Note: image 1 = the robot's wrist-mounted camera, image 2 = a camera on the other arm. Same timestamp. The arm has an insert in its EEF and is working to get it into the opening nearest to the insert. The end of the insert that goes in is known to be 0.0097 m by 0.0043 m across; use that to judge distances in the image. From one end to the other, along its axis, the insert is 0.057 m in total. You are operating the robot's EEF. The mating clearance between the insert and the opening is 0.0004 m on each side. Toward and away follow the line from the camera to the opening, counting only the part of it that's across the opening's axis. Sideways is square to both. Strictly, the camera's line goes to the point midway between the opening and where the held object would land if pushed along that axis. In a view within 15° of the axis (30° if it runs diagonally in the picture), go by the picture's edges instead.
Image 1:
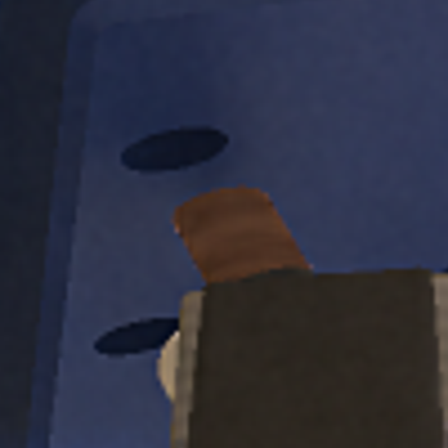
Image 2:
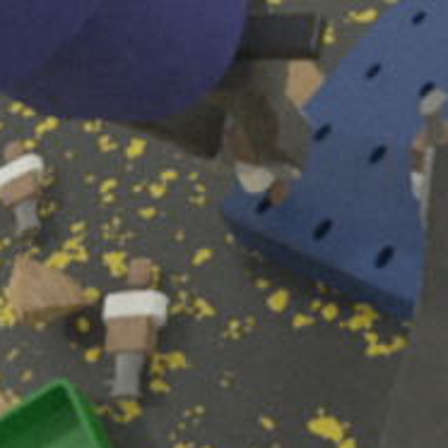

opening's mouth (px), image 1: (175, 149)
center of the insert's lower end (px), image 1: (219, 205)
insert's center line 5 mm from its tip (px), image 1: (239, 241)
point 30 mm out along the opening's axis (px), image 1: (301, 398)
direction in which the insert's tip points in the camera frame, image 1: [-0.41, -0.72, 0.56]
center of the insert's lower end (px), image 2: (280, 196)
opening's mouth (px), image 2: (265, 204)
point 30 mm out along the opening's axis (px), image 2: (246, 151)
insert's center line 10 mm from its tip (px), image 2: (273, 179)
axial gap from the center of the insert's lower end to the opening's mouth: 3 mm
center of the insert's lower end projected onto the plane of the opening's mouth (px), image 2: (282, 201)
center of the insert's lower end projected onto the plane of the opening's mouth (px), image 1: (208, 184)

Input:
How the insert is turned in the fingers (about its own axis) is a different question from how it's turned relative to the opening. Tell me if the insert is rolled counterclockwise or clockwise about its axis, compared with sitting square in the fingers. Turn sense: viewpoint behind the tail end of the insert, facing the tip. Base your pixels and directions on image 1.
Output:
clockwise

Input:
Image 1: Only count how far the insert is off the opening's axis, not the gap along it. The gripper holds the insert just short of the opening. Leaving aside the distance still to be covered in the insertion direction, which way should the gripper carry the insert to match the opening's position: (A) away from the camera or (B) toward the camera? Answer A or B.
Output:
B

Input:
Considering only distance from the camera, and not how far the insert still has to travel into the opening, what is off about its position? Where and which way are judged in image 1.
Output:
It is too far from the camera

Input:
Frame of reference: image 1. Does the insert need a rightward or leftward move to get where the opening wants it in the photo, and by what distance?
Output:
Leftward, 1 mm

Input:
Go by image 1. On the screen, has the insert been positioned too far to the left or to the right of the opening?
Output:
It has been positioned too far to the right.

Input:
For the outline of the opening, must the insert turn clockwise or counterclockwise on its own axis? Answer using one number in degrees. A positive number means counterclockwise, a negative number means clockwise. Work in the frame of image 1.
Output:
-3

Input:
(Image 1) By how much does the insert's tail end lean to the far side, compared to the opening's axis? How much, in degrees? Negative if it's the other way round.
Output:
-3

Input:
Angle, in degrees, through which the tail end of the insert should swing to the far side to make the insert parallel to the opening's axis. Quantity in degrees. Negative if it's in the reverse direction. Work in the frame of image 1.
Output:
3

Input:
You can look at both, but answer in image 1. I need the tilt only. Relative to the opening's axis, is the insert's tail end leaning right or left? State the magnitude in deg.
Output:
right, 2°

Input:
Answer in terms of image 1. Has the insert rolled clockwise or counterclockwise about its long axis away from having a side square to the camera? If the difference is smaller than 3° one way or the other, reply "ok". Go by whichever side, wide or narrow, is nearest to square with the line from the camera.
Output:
clockwise
